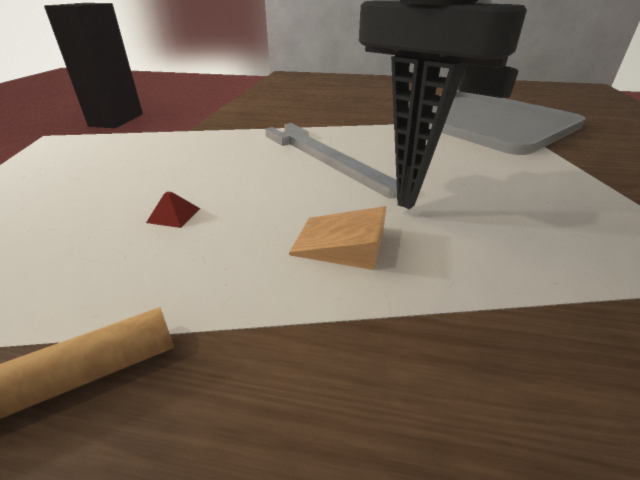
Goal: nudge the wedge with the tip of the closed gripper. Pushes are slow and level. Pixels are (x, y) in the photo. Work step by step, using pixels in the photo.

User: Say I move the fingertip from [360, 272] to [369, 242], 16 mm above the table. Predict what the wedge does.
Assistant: Center of mass: [349, 236]
Looking along the push, its line passes 18 mm right of the center of mass.
Pushing on the right turns it counterclockwise.
Answer: It slides, and turns counterclockwise by about 15° (seen from above).
